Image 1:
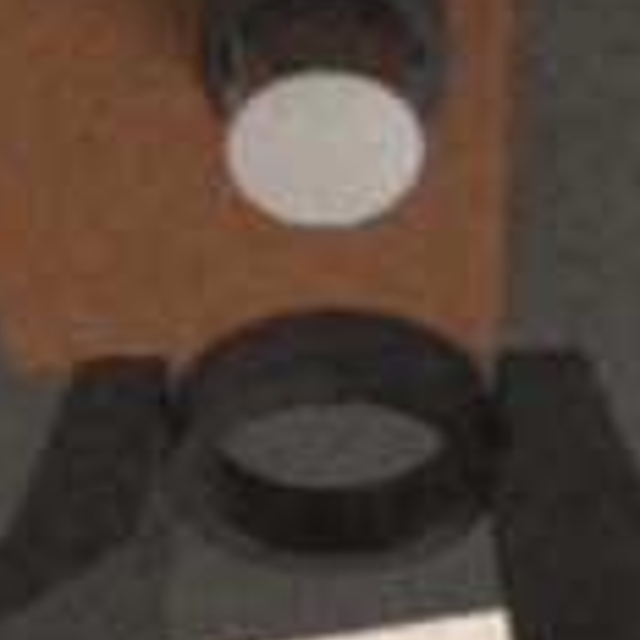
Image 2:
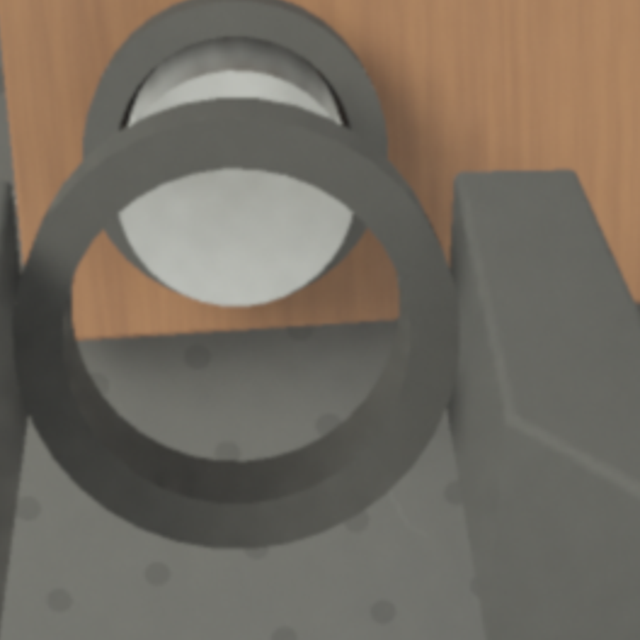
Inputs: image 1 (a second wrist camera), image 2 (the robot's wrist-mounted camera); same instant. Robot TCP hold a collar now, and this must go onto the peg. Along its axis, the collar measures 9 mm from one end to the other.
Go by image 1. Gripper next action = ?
It's lined up and straight, so guide it straight on.
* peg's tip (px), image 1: (324, 153)
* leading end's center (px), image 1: (331, 414)
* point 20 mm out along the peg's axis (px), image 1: (326, 274)
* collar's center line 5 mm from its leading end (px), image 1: (332, 454)
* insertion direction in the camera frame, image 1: [0.00, -0.79, 0.62]
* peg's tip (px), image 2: (235, 190)
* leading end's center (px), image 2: (235, 306)
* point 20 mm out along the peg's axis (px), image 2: (237, 242)
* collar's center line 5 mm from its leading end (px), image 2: (235, 325)
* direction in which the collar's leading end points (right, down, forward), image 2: [0.01, -0.28, 0.96]
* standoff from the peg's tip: 40 mm
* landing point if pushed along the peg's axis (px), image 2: (233, 190)
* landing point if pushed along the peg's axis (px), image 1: (326, 153)
